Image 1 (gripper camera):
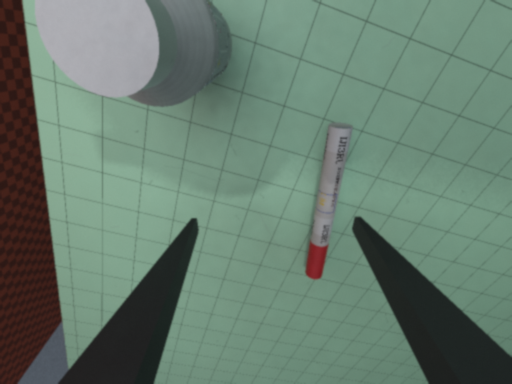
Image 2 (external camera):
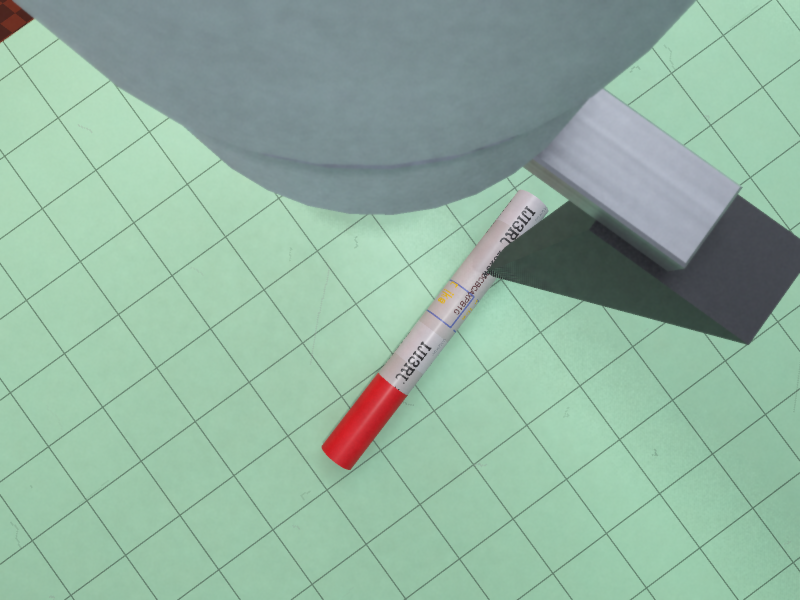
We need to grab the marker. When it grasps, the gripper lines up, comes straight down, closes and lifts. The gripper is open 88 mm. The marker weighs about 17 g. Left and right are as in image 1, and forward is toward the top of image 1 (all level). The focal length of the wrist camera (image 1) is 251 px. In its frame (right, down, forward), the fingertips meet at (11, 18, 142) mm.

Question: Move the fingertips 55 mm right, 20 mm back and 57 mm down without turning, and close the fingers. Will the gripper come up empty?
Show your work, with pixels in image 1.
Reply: Open fingertips: (283, 200) and (393, 199)
Their height above the table: 5 mm
Way in: clear.
The fingers overlap it by 11 mm from their tips.
Width at the pads: 16 mm
Once gripped, the pads press on it head-on.
Weight: about 17 g
Center of mass: (324, 212), 9 mm horizontally from the middle of where it's gripped
The pads can hold that.
Answer: No.

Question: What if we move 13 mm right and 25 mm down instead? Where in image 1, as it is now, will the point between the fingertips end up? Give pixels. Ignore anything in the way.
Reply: (292, 200)

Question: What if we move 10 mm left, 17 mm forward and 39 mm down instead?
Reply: (256, 166)

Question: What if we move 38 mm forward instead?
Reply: (278, 160)

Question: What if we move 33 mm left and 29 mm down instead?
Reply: (223, 197)

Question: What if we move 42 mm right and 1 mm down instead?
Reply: (348, 222)

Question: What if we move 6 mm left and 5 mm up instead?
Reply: (264, 228)

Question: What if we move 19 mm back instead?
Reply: (274, 249)
